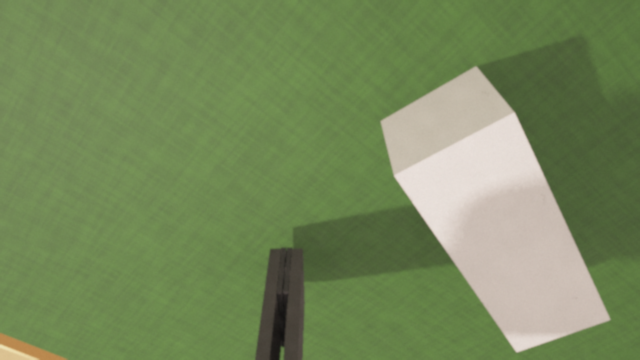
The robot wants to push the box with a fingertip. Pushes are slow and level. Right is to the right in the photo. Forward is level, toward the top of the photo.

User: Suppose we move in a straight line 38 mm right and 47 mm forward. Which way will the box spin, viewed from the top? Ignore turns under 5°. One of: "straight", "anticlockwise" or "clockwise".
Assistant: clockwise

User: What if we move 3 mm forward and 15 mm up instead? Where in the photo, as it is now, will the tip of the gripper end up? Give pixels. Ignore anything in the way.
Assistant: (284, 306)

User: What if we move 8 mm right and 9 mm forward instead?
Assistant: (314, 253)
